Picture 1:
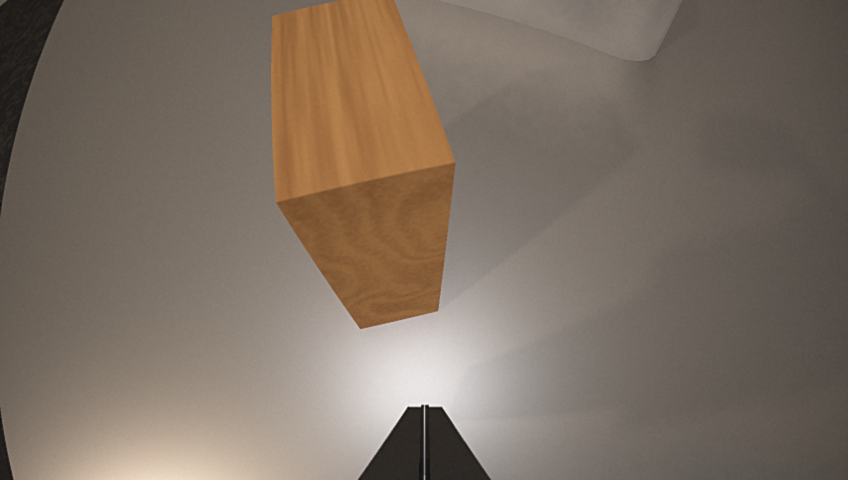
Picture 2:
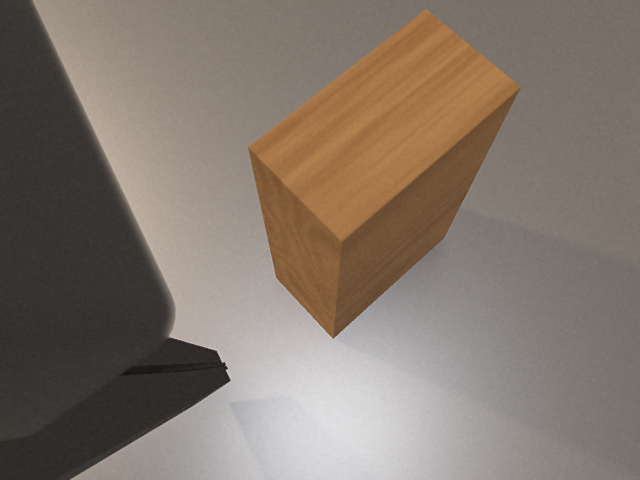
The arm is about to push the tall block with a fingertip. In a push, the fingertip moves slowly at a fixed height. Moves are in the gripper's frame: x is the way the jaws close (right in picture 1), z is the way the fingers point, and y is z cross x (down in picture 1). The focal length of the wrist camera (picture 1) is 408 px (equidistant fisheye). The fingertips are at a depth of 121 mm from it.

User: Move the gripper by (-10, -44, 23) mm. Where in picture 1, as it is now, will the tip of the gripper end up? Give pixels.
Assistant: (395, 280)

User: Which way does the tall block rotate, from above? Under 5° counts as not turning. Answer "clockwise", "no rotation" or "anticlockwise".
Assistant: no rotation

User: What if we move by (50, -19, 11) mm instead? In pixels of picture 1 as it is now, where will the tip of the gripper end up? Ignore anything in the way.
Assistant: (570, 356)
